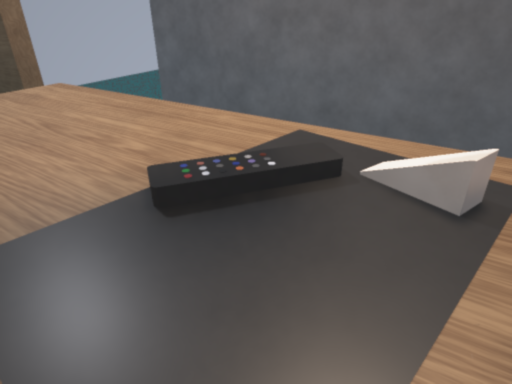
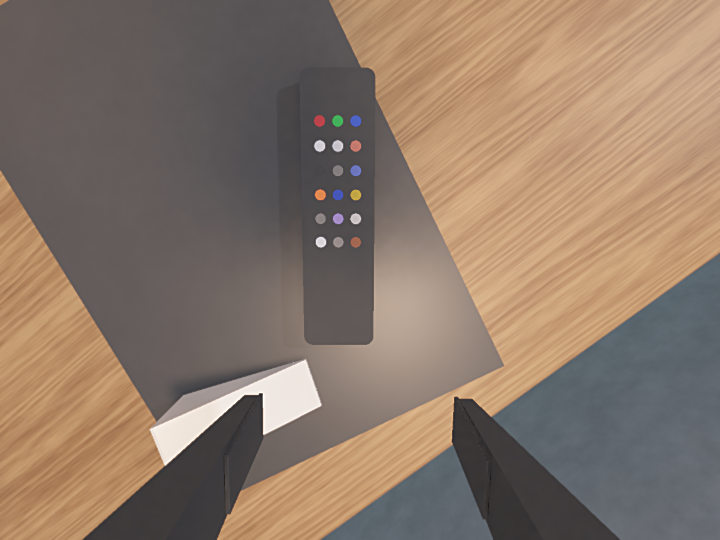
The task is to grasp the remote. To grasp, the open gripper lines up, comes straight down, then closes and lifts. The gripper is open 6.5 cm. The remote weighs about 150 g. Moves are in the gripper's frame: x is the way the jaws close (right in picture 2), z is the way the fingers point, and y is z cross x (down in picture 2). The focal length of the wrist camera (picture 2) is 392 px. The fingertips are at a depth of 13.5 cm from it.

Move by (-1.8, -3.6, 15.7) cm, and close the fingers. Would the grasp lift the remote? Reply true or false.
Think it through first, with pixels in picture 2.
Open fingertips: (290, 259) and (379, 261)
Their height above the table: 0.7 cm
Way in: clear.
The fingers overlap it by 1.3 cm from their tips.
Width at the pads: 4.9 cm
Once gripped, the pads press on it head-on.
Weight: about 150 g
Center of mass: (339, 212), 3.4 cm horizontally from the middle of where it's gripped
The pads can hold that.
Answer: true

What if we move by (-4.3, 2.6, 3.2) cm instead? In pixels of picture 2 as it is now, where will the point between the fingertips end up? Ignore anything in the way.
(258, 433)

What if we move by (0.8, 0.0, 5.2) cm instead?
(375, 361)
